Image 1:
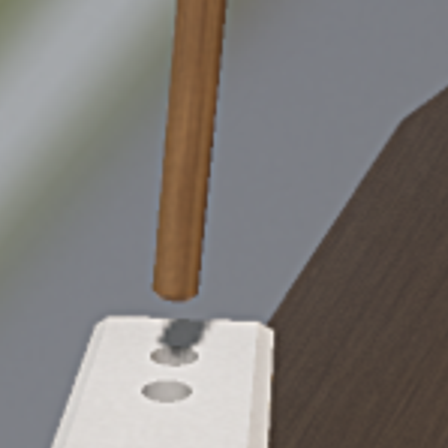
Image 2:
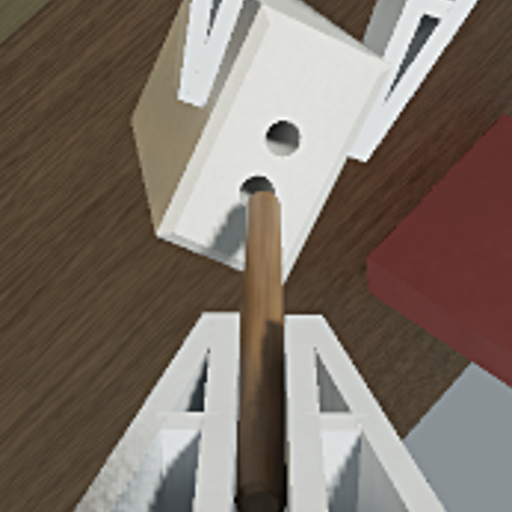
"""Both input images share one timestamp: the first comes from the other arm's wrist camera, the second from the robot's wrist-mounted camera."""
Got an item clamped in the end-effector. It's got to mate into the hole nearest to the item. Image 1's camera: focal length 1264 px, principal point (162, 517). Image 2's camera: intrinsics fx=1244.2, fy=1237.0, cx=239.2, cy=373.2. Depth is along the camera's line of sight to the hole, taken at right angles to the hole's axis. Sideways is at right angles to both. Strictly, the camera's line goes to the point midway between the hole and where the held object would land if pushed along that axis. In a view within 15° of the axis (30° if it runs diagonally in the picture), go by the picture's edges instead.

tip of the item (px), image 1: (174, 298)
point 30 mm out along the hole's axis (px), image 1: (175, 44)
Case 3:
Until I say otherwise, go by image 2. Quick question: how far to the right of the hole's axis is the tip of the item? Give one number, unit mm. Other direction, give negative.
0.0
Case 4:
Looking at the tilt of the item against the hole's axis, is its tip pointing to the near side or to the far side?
near side
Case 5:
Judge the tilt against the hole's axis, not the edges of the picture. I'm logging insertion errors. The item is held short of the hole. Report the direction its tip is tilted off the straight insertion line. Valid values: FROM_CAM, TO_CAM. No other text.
TO_CAM
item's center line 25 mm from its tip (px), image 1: (199, 26)
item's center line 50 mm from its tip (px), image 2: (261, 414)
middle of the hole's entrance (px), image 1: (174, 356)
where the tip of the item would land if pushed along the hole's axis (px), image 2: (256, 193)
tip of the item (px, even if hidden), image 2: (263, 205)
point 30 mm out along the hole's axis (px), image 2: (293, 262)
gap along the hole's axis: 6.2 mm
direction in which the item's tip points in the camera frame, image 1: [-0.09, 0.93, 0.36]
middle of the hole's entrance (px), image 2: (257, 192)
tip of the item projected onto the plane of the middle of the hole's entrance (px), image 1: (174, 356)
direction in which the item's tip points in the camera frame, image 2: [0.02, -0.52, 0.85]
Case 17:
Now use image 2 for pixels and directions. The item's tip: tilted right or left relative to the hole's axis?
right
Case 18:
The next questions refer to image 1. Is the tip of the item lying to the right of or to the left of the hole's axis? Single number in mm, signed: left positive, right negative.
0.0
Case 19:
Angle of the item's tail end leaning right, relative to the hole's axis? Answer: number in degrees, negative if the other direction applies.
5
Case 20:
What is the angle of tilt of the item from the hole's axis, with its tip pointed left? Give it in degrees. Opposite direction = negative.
5
